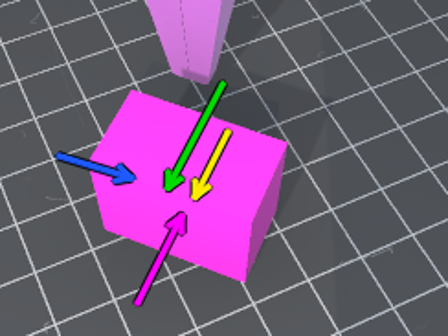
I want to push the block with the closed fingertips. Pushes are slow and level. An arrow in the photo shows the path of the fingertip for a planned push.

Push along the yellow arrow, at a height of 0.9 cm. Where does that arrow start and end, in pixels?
From (227, 131) to (195, 196)

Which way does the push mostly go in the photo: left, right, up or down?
down

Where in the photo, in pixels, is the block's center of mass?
(189, 189)

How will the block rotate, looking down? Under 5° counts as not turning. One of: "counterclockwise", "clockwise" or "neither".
neither
